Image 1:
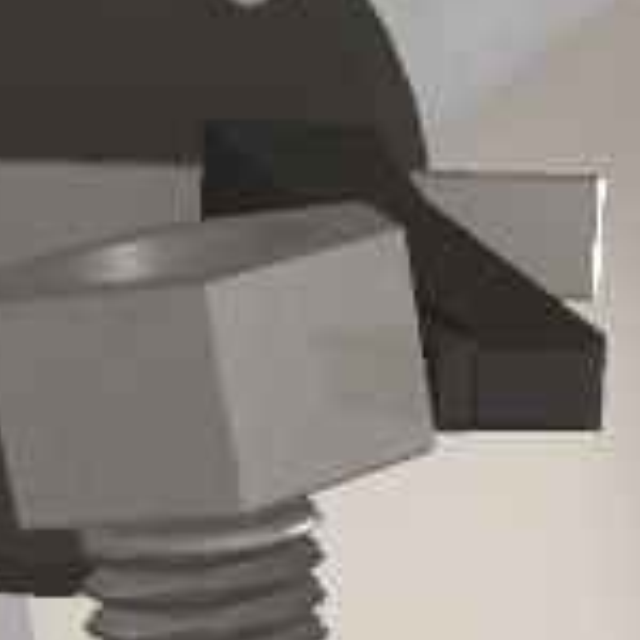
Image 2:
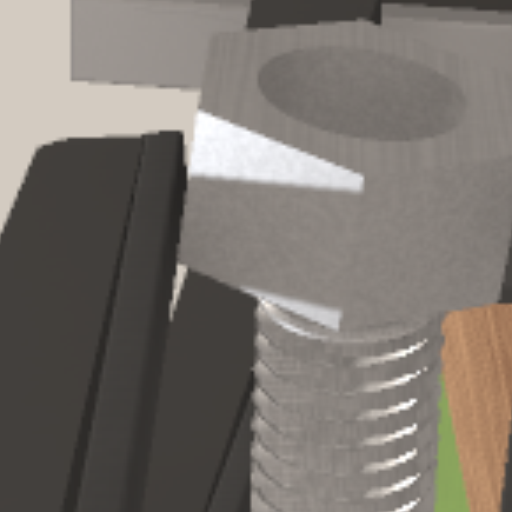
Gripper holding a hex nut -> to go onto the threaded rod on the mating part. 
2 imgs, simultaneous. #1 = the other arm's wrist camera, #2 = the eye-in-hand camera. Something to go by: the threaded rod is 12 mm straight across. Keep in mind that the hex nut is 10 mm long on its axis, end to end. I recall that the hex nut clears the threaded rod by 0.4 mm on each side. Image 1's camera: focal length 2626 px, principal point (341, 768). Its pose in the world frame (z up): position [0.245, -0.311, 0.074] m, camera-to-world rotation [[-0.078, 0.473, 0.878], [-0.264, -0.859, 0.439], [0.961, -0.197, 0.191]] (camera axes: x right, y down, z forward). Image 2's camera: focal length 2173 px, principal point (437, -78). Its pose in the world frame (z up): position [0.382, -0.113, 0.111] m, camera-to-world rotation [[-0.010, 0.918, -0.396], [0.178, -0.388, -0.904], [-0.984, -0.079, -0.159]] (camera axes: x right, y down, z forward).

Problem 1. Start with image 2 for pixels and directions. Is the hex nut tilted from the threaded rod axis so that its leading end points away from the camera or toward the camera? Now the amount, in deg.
1° toward
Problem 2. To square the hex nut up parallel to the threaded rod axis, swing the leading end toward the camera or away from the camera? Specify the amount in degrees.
1° away
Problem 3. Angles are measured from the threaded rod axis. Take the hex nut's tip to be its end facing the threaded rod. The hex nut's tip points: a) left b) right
a
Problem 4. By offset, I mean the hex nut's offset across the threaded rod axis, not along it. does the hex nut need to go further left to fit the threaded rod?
no
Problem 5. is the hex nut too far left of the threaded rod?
yes
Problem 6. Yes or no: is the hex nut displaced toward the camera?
No
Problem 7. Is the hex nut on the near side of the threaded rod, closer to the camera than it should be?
No
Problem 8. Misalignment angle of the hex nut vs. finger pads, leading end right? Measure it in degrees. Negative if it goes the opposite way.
-11
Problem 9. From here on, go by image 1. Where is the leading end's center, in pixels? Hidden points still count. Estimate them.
(216, 467)
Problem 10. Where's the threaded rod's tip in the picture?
(198, 509)
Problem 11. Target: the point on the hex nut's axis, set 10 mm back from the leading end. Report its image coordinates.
(178, 256)
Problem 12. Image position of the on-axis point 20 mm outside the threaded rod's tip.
(171, 78)
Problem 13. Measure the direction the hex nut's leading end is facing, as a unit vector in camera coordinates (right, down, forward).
[0.16, 0.93, 0.33]
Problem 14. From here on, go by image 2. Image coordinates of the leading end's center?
(338, 240)
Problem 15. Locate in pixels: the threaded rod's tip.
(351, 283)
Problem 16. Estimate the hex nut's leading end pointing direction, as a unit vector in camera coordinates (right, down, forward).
[-0.16, 0.93, 0.34]
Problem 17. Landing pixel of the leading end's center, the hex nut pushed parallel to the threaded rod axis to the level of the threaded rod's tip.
(337, 272)
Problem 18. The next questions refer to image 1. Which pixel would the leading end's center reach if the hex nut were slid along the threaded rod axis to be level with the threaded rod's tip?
(219, 513)
